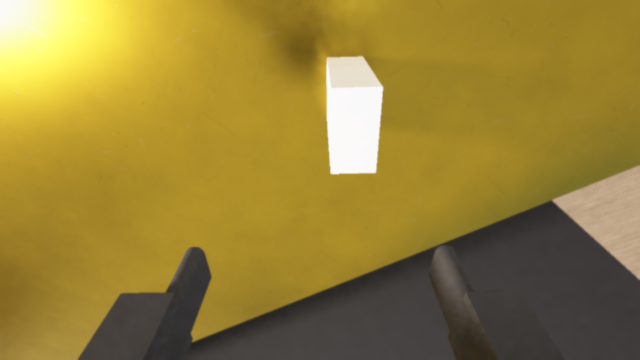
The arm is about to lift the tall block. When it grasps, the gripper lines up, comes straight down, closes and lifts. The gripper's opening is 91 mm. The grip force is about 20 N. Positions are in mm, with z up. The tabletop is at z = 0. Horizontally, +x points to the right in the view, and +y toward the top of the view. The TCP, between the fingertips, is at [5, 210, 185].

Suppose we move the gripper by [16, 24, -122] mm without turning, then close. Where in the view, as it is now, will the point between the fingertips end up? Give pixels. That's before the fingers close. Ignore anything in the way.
[341, 106]

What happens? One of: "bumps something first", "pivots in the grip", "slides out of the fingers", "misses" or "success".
success
